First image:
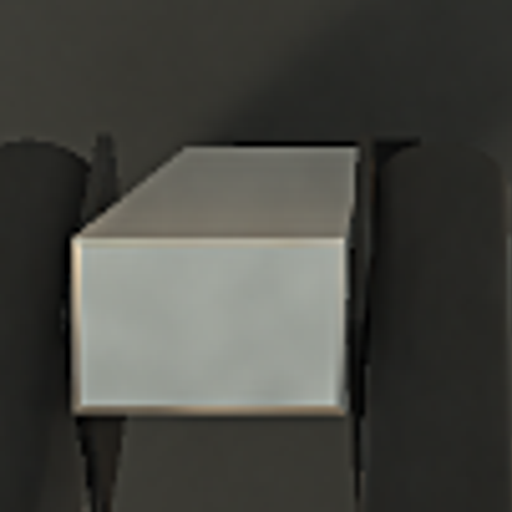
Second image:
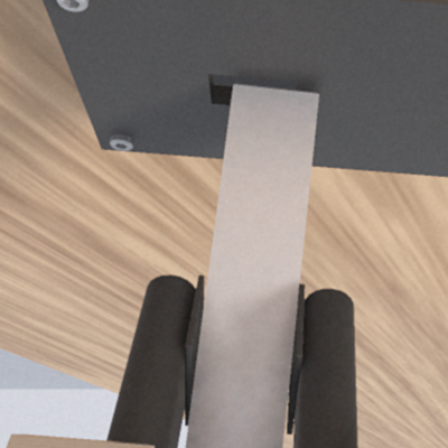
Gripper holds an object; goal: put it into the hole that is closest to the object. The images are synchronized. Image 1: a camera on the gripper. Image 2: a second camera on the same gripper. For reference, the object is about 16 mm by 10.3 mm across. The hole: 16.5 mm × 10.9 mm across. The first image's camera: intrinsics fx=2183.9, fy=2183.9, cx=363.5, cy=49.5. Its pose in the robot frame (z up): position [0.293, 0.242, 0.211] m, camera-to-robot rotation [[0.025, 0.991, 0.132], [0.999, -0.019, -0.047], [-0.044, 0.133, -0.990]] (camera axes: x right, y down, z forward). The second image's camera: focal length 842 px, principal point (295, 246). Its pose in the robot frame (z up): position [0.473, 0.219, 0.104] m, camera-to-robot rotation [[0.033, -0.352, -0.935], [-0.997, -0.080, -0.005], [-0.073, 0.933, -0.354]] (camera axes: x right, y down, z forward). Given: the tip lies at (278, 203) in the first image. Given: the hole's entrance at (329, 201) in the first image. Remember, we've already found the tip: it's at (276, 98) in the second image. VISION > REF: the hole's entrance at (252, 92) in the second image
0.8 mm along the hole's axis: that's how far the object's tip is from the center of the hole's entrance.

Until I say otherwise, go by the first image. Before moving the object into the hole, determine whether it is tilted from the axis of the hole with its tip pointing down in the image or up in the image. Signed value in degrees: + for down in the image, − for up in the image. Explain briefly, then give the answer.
Tip at (278, 203)
50 mm back along its center line: (232, 284)
If it were straight, that would be at (215, 356)
The difference has a component of 71.7 px up in the image
At about 14.7 px/mm, that's 71.7 / 14.7 = 4.9 mm
Its back end leans asin(4.9 / 50) = 6° that way, so its tip points down in the image
Answer: 6

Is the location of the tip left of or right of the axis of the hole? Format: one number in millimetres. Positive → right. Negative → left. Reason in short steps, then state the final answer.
Tip at (278, 203), hole at (329, 201)
Gap along the axis ≈ 0.8 mm
Pushed straight in, it lands at (278, 201)
Its miss has a component of 50.6 px left
Scale that way ≈ 11.17 px/mm
Offset = 50.6 / 11.17 = 4.5 mm
Answer: -4.5

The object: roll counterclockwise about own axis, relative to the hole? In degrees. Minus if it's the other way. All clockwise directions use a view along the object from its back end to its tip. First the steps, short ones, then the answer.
Across its tip, its midline runs from (194, 203) to (361, 203)
Matched to the hole, that would run from (194, 205) to (361, 202)
So it's rolled about 1° clockwise
Answer: -1
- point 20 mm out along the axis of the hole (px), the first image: (314, 251)
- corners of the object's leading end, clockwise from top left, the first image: (194, 152), (361, 152), (361, 255), (194, 255)
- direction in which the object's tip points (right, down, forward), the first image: [0.02, -0.04, 1.00]
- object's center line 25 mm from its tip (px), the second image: (261, 222)
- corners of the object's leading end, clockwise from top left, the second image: (236, 83), (316, 92), (313, 112), (237, 104)
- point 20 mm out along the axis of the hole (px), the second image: (242, 187)
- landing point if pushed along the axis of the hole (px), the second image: (276, 94)

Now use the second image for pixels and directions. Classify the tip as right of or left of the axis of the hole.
right

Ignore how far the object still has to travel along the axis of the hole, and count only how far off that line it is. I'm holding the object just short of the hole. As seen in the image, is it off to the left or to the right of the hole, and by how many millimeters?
To the right, 4.5 mm
